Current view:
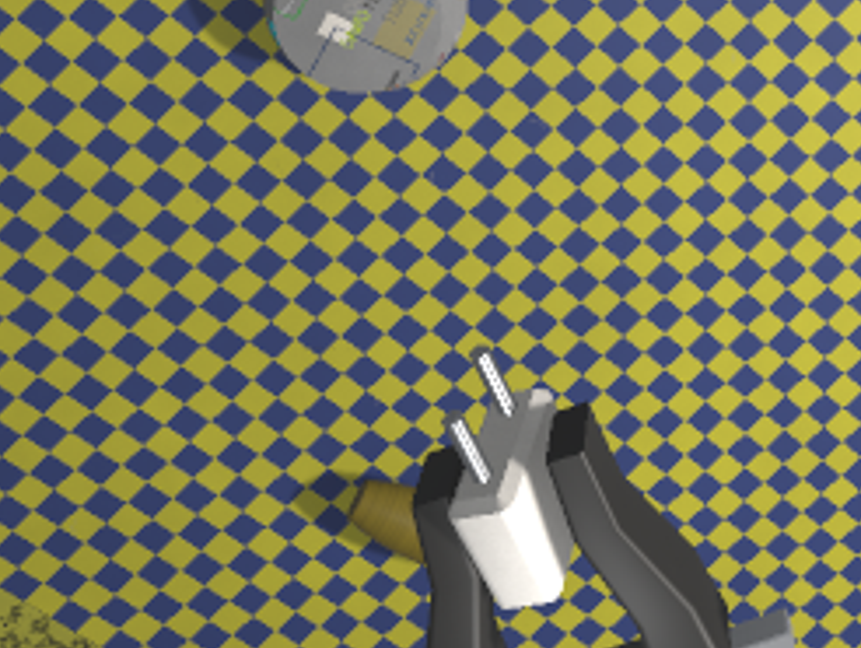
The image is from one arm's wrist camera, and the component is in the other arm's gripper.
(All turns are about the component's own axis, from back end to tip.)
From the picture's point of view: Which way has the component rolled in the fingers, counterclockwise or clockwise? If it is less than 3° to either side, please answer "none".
Clockwise
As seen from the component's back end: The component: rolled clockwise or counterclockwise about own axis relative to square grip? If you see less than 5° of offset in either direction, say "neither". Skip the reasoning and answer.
Counterclockwise
